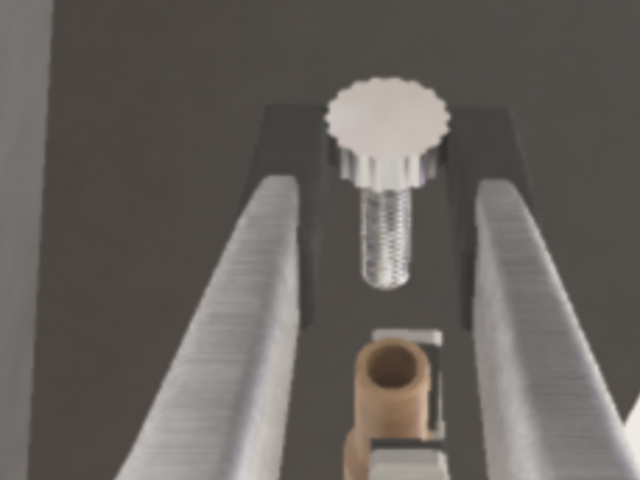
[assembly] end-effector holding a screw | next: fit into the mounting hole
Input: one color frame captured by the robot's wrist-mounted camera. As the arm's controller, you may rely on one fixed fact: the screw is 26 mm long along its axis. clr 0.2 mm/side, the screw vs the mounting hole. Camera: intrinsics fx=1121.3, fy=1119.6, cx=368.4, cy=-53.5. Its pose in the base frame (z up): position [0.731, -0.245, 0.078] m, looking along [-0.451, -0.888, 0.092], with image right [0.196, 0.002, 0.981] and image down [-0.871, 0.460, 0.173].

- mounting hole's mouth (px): (392, 366)
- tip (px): (385, 271)
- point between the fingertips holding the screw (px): (388, 140)
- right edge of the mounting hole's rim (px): (418, 367)
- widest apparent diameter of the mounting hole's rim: 53 px
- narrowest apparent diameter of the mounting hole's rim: 45 px
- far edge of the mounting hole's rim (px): (392, 344)
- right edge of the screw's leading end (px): (408, 272)
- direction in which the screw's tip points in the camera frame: [0.00, 0.84, 0.54]
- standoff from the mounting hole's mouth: 2.9 mm
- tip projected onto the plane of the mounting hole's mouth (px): (385, 286)
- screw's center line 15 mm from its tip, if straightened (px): (386, 186)
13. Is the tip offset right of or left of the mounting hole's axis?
left
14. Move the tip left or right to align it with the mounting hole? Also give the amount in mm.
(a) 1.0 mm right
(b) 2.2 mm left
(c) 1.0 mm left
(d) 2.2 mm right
a
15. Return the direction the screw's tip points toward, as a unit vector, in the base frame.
[-0.98, -0.09, 0.19]
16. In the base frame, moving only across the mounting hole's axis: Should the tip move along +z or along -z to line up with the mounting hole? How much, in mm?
0.8 mm +z
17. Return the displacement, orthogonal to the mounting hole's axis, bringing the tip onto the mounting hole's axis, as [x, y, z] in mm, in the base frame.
[-1.0, 12.0, 0.8]
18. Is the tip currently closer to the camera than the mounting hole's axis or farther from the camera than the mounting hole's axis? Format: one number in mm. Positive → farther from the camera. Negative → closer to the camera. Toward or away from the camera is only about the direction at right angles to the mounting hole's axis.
12.0
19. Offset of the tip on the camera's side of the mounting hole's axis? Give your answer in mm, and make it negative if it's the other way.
-12.0
